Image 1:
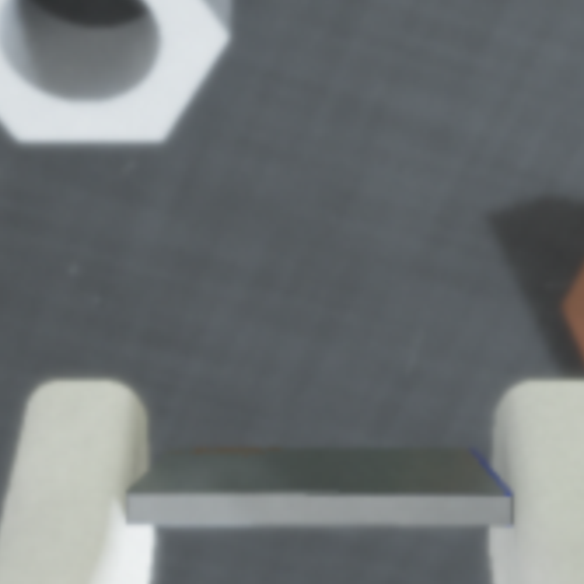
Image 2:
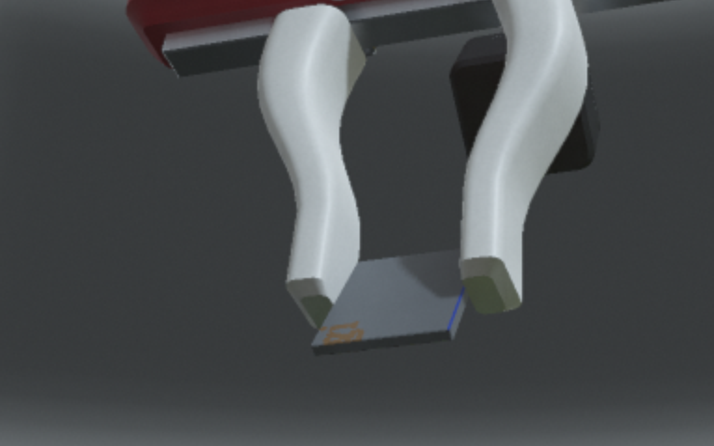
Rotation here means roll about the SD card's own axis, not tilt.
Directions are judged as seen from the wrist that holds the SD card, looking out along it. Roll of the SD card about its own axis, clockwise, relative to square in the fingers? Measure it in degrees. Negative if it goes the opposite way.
0
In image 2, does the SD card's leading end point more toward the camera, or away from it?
toward
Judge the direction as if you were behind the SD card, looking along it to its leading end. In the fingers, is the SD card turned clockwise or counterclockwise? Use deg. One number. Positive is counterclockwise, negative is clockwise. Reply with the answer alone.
0
